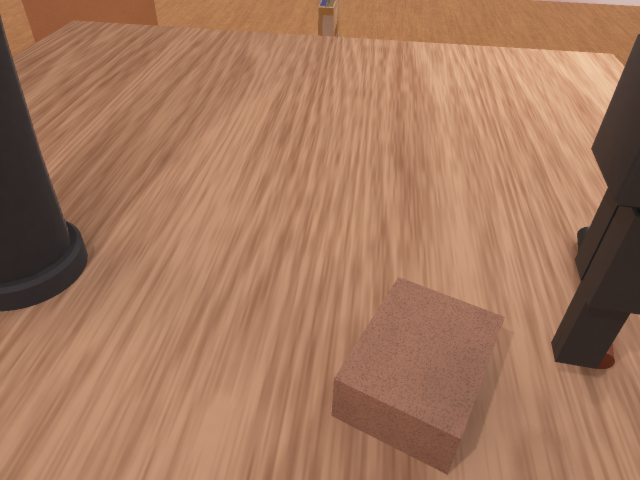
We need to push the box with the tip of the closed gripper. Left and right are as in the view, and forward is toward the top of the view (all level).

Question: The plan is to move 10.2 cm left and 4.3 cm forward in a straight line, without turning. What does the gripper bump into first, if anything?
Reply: The box
